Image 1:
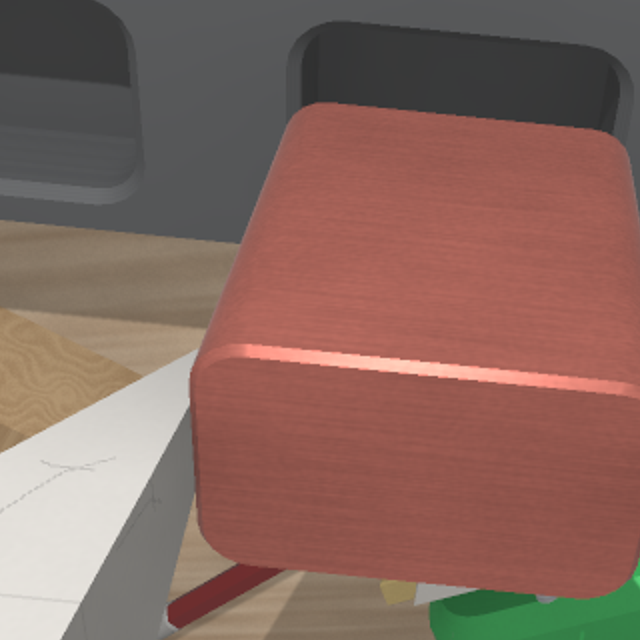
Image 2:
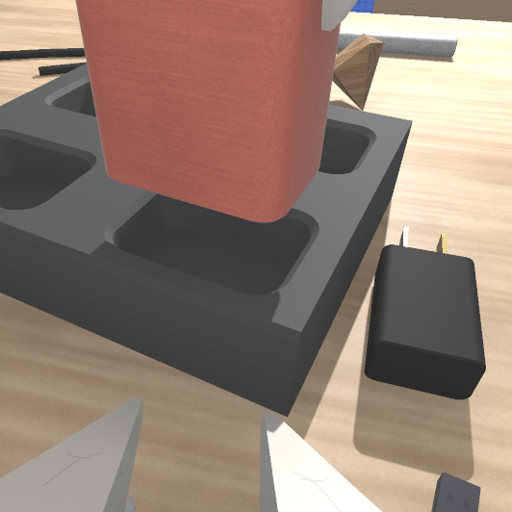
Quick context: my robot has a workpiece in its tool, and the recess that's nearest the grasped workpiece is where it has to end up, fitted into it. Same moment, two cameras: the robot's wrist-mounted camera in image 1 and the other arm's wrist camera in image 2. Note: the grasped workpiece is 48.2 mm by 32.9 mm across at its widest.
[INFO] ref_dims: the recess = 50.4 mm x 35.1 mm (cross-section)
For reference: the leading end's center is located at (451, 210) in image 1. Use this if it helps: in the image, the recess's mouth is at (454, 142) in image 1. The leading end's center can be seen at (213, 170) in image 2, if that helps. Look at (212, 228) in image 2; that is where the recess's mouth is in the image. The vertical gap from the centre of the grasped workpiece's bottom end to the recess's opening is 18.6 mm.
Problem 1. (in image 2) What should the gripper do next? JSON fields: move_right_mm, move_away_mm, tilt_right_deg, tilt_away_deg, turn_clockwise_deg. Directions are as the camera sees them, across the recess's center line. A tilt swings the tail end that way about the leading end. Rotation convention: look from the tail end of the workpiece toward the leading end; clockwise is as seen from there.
{"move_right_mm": -0.5, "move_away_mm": 0.4, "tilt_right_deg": 0, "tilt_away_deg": 0, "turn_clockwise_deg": 0}

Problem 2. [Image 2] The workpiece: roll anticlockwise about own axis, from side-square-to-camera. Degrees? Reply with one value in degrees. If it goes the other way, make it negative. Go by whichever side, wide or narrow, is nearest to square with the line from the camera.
-28.4

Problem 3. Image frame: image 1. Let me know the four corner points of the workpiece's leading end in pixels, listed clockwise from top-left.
(292, 101), (629, 135), (594, 308), (291, 278)

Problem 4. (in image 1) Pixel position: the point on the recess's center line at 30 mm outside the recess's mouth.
(442, 258)

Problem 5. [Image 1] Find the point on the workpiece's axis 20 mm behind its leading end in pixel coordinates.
(442, 301)

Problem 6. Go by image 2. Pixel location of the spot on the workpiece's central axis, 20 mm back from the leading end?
(212, 92)

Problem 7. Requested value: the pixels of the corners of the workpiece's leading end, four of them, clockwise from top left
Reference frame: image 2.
(101, 177), (167, 127), (321, 163), (274, 228)

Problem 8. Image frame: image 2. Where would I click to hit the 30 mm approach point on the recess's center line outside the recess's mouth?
(210, 127)

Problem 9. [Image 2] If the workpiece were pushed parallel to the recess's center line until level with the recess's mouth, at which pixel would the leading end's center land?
(214, 229)

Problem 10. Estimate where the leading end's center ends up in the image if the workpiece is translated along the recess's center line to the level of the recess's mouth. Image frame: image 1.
(458, 143)
